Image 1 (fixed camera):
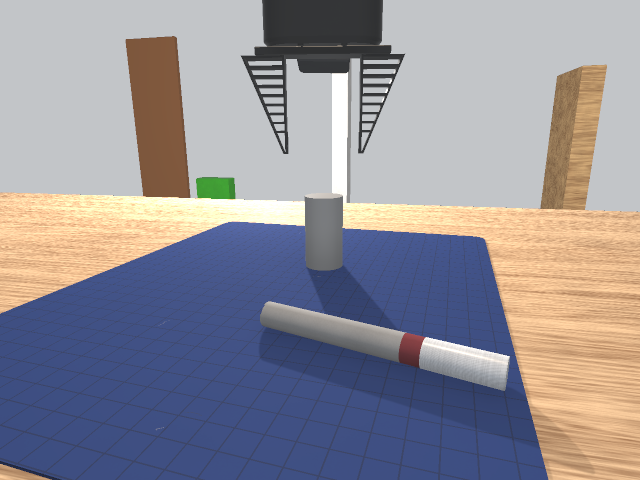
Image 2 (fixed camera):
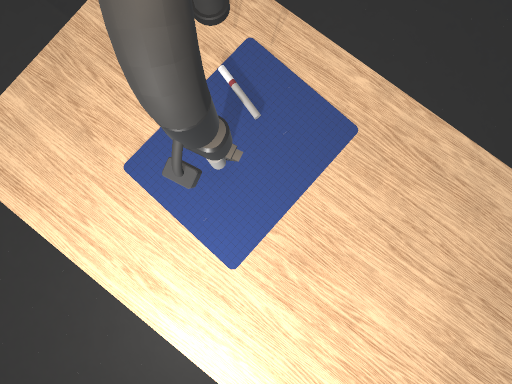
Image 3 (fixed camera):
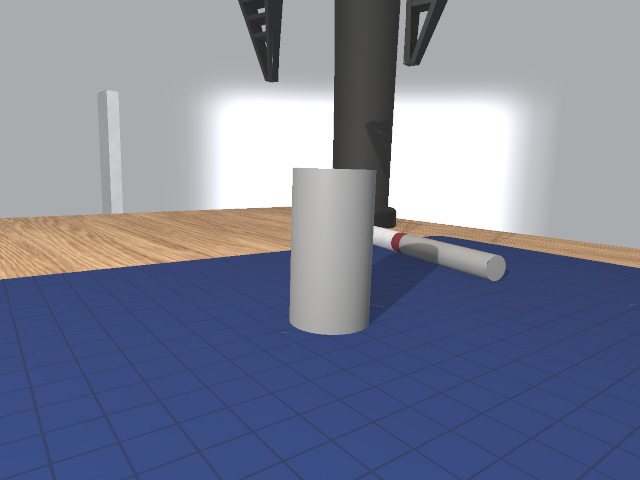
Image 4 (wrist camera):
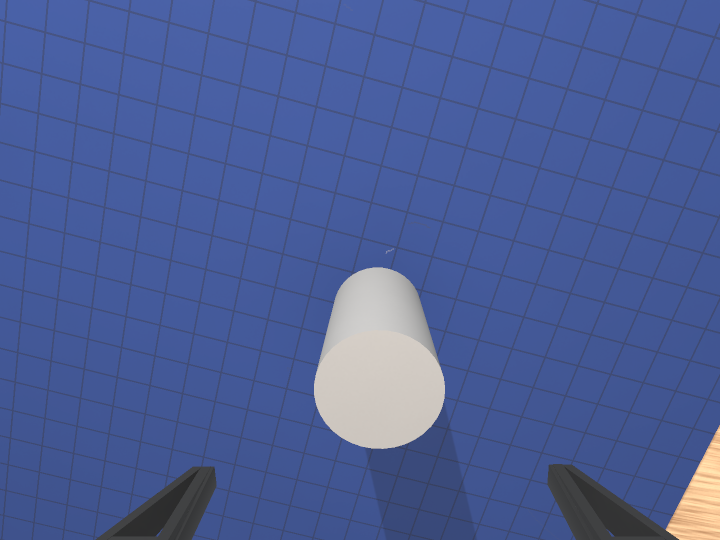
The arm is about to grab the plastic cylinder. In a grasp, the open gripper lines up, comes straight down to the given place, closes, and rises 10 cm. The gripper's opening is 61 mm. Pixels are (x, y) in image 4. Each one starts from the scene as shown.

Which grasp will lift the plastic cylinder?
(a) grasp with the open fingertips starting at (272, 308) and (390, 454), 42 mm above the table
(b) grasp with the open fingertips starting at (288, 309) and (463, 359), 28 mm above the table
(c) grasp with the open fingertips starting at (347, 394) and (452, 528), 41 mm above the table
(b)

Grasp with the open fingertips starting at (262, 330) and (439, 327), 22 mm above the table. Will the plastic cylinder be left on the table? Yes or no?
No

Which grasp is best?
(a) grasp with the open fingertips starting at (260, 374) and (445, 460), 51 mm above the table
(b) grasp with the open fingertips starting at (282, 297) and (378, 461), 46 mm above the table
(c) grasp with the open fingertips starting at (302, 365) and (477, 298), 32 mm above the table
(c)

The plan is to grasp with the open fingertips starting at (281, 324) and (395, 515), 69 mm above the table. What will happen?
The fingers miss it, and close on air.

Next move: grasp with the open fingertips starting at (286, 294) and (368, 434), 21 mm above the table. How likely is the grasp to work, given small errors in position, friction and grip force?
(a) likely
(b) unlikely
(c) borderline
b

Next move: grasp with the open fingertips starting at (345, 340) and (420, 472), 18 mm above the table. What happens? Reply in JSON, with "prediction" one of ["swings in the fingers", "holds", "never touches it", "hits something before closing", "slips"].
{"prediction": "hits something before closing"}

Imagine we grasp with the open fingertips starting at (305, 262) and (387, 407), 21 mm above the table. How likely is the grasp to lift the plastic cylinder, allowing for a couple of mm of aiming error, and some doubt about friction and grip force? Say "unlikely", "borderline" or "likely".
borderline
